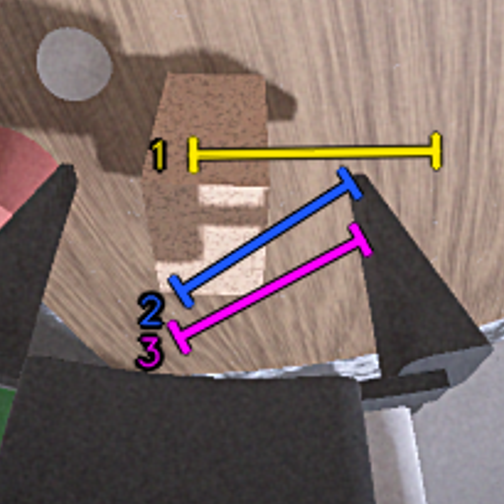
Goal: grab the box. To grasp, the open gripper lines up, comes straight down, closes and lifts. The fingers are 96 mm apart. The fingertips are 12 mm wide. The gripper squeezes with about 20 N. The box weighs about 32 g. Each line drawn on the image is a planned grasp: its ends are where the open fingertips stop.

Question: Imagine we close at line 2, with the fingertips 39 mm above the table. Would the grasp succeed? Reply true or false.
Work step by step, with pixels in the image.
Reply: Open fingertips: [181, 291] and [349, 183]
Way in: clear.
The fingers overlap it by 19 mm from their tips.
They meet a corner or a slope.
That's too steep for friction to hold.
Answer: false
